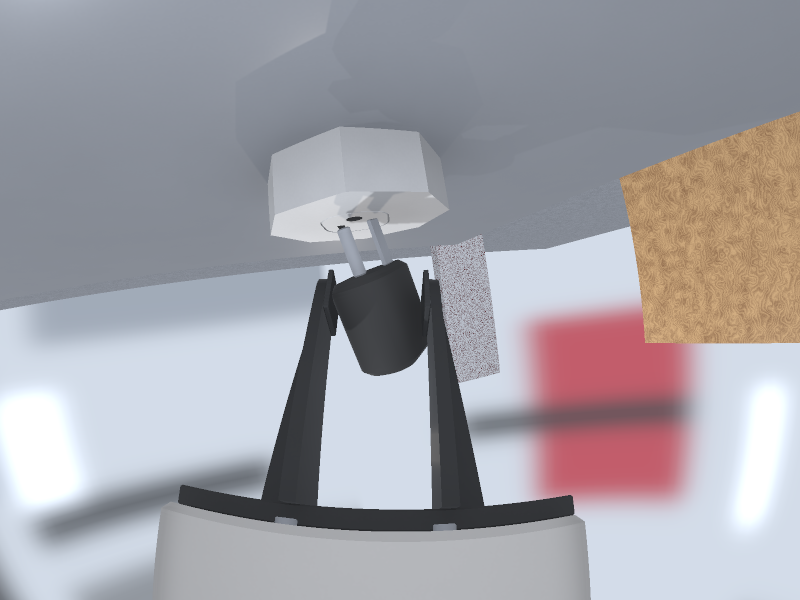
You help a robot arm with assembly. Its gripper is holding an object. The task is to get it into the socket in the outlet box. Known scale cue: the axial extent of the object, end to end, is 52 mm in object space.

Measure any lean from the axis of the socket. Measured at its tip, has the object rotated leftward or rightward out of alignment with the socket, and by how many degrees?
Leftward, 14°
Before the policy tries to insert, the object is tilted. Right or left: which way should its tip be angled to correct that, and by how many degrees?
Right, 14 degrees
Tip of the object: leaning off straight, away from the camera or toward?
Toward
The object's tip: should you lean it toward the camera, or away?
away
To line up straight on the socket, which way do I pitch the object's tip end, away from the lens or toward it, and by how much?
Away from the lens, 9°
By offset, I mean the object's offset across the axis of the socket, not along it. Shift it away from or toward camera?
Away
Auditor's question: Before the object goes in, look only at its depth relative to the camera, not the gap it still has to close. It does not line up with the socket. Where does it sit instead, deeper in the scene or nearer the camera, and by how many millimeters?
Nearer the camera, 11.2 mm
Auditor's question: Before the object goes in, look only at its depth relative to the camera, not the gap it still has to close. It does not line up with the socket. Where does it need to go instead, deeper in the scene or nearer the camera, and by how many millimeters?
Deeper in the scene, 11.2 mm
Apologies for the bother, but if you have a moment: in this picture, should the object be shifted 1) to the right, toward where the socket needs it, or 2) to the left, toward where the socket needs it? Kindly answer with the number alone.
1
